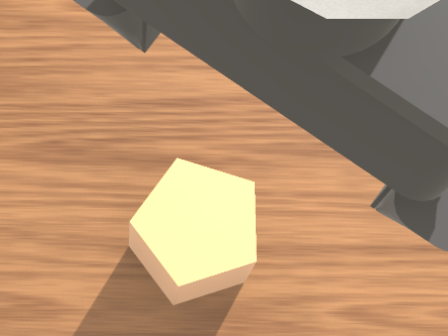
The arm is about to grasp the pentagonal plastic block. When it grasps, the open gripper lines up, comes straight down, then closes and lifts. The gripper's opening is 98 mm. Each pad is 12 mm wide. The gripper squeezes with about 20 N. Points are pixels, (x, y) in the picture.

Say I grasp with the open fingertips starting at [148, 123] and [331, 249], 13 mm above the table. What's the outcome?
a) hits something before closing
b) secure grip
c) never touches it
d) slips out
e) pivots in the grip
d
